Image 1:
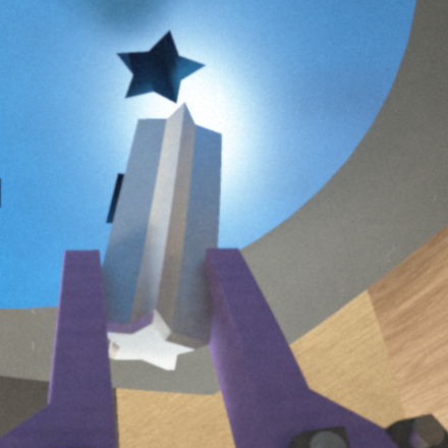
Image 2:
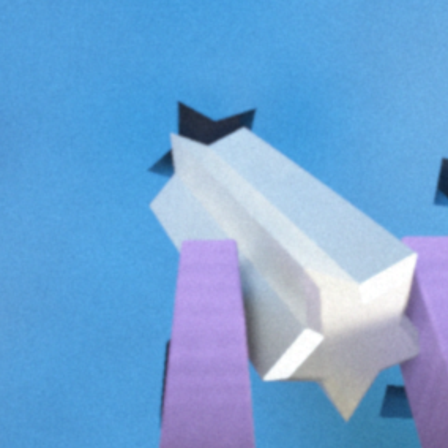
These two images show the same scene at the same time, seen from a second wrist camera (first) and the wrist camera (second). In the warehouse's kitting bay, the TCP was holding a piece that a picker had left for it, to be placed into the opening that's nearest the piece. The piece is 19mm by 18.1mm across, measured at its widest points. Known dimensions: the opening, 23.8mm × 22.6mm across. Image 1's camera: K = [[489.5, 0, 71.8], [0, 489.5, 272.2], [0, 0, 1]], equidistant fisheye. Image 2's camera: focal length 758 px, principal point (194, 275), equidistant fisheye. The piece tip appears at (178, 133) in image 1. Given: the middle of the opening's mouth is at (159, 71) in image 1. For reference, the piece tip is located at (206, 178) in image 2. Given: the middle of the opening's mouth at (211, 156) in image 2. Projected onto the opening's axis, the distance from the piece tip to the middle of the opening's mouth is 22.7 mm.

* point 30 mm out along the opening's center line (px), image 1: (179, 147)
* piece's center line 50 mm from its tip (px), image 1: (149, 324)
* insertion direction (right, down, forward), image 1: [-0.02, -0.83, 0.56]
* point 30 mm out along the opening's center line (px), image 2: (217, 205)
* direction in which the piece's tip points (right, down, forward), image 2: [-0.26, -0.40, 0.88]
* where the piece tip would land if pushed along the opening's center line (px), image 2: (203, 145)
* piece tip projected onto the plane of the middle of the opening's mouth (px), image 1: (163, 78)
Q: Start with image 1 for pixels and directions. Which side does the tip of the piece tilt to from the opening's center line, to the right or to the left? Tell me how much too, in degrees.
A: right, 13°
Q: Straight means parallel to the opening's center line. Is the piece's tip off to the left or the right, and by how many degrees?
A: The right, 13°
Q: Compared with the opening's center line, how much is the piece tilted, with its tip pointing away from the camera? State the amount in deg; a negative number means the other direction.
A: 6
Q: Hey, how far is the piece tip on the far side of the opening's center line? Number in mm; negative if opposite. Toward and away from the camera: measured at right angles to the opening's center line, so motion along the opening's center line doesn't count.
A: 3
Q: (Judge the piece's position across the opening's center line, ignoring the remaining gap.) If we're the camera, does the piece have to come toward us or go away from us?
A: toward us
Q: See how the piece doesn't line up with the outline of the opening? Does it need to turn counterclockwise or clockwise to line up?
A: clockwise
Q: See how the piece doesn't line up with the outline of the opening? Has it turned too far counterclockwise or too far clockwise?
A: counterclockwise
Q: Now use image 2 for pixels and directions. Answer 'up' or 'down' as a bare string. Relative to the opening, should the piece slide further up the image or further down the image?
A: down
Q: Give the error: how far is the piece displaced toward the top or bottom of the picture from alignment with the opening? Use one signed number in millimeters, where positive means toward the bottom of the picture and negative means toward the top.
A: -2 mm
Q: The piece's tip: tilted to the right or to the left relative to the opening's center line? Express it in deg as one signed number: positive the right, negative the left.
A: -14
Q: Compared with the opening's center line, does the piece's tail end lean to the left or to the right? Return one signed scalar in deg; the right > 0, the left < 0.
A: 14
